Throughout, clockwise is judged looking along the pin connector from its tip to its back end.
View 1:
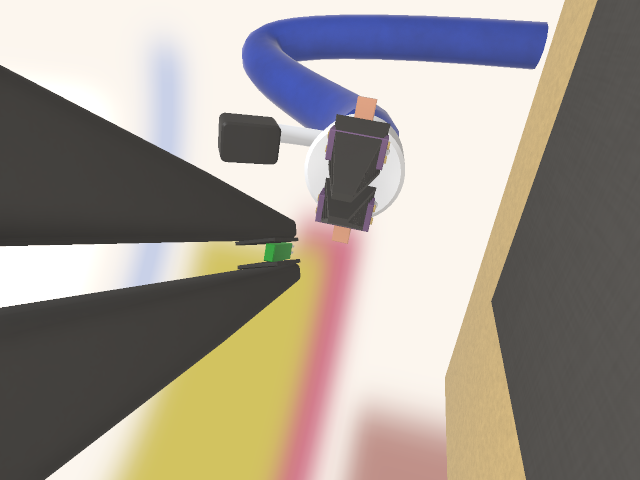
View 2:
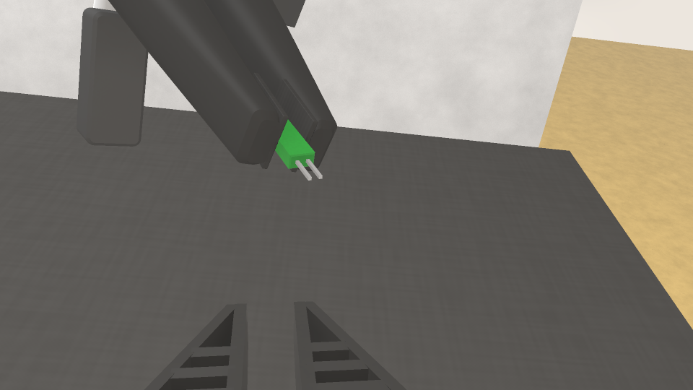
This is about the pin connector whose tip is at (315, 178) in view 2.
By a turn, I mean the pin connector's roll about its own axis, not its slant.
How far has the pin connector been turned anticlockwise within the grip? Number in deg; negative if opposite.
+15
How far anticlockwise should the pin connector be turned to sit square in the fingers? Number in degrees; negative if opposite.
-15
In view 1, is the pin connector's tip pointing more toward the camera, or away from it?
away
